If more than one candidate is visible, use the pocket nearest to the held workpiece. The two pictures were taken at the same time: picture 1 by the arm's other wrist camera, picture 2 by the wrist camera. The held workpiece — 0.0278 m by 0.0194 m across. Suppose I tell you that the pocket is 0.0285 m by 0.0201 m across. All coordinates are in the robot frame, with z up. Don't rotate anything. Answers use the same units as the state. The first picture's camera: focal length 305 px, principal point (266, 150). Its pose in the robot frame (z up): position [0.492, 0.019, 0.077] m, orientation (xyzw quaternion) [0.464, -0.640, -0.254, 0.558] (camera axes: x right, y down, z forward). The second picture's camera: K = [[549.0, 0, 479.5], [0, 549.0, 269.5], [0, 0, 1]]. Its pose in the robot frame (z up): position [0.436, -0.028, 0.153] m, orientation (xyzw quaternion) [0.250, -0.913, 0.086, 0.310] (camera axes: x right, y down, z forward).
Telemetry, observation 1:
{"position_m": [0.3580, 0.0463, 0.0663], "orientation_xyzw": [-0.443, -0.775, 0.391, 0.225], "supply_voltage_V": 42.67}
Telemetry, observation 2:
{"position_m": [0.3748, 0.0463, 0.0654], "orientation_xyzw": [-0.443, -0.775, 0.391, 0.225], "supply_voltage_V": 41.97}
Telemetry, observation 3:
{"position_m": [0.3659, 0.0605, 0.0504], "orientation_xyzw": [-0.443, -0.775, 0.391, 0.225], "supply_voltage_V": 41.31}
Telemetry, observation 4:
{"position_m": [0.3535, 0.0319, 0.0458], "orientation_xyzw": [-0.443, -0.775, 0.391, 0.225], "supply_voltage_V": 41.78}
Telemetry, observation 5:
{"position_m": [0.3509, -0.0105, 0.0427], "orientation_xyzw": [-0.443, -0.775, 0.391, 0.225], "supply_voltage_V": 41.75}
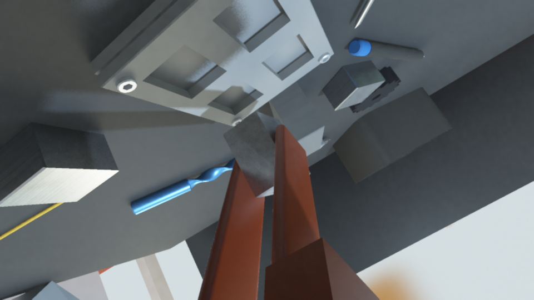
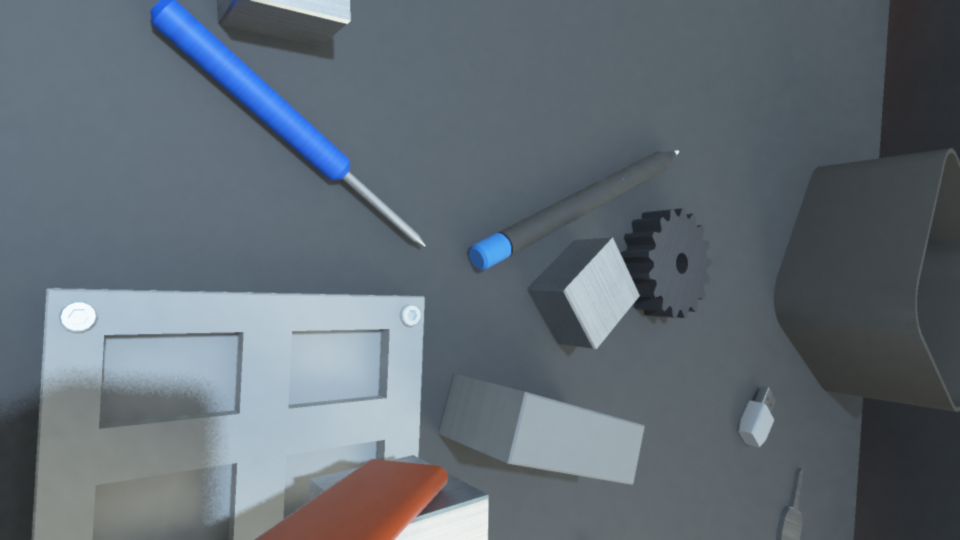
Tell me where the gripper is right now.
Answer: [0.3509, -0.0105, 0.0427]
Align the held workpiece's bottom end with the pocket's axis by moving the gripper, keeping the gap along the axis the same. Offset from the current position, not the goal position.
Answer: [0.0001, 0.0000, 0.0000]
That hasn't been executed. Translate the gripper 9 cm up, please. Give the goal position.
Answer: [0.3509, -0.0105, 0.1327]
